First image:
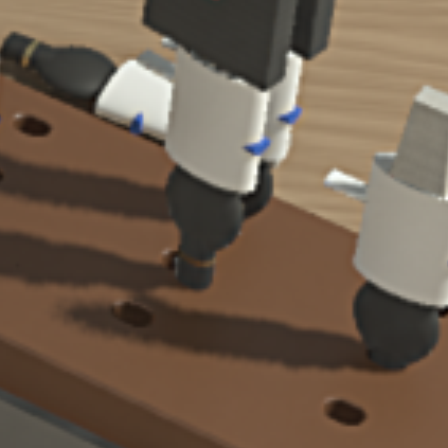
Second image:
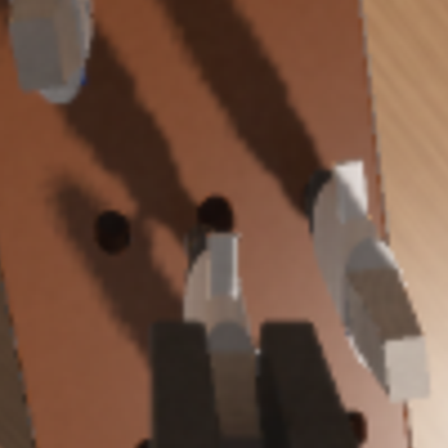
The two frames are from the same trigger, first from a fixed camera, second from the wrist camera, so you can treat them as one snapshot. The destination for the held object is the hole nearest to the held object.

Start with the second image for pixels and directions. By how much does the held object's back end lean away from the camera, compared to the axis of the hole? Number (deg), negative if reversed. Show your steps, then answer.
If it were straight, the held object would be seen about 22° from end-on
It's seen about 21° from end-on
Its back end leans 22 - 21 = 1° closer to the camera, so its leading end points farther from the camera
Answer: -1

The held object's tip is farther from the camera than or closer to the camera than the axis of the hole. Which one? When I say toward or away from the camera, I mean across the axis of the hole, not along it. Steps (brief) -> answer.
The second image: leading end at (201, 244), hole at (216, 217)
The first image: leading end at (193, 279), hole at (180, 261)
Let g be the gap along the axis, d the offset away from the second image's camera, and s the offset to the right in the second image
s ≈ -2.8 mm
In the second image it looks 3.5 mm out along the axis: 0.35 g + 0.94 d + 0.02 s = 3.5
In the first image it looks -2.4 mm out along the axis: 0.76 g - 0.24 d + 0.6 s = -2.4
Solving: g = 0.2 mm, d = 3.7 mm
Answer: farther

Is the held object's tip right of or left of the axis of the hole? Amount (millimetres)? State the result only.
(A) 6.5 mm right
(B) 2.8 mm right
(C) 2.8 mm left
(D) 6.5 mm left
C
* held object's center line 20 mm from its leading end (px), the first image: (206, 183)
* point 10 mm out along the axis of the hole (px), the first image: (187, 214)
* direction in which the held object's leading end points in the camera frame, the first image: [-0.06, 0.80, 0.60]
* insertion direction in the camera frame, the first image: [-0.07, 0.80, 0.60]
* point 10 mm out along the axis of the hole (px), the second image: (221, 241)
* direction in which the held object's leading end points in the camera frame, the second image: [0.00, -0.21, 0.98]
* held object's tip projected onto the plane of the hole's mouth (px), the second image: (201, 243)
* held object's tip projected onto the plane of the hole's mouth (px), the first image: (193, 280)
